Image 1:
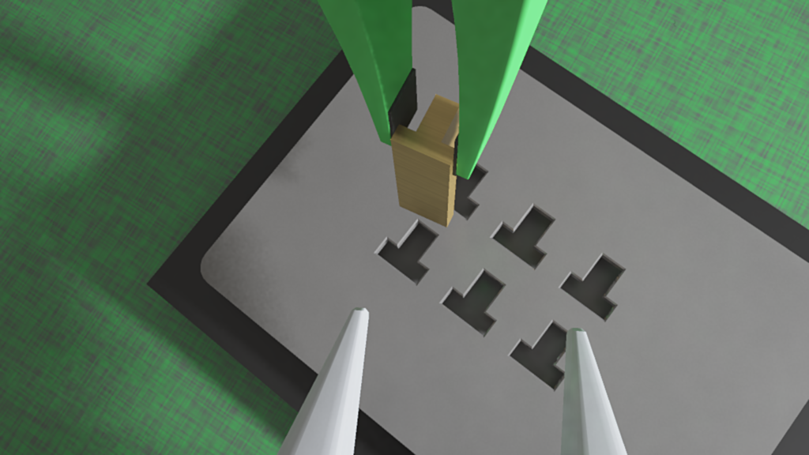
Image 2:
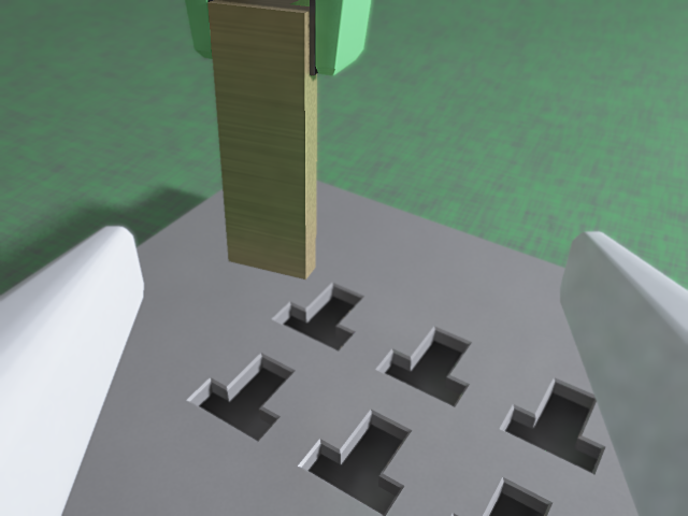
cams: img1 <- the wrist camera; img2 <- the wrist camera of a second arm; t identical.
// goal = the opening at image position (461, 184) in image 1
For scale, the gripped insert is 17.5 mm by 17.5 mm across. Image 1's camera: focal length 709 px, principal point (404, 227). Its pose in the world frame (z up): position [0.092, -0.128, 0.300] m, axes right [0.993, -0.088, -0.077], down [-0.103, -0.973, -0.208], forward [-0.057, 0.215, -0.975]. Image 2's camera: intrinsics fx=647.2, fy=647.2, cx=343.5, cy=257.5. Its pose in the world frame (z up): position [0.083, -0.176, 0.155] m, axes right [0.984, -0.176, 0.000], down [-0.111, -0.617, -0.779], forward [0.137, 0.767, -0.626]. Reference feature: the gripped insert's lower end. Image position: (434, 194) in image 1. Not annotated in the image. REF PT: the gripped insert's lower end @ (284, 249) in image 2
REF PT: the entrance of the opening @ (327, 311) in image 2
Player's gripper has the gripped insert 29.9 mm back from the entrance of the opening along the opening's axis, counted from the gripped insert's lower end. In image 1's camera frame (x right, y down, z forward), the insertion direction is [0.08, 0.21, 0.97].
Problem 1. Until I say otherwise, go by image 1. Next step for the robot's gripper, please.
Tilt the gripped insert's tail end 2° left and 7° down in the image, pivoting on its tip. Turn it 12° clockwise, as seen from its tail end. Shift the gripped insert 9.4 mm right and 11.7 mm up in the image. Then slide it straight in.
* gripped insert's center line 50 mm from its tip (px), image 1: (434, 126)
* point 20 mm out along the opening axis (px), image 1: (461, 168)
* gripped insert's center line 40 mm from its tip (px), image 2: (280, 61)
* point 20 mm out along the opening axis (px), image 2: (325, 250)
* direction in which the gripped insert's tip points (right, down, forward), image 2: [-0.03, 0.85, 0.53]
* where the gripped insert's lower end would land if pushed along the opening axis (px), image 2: (291, 346)
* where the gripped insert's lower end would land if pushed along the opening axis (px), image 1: (437, 214)
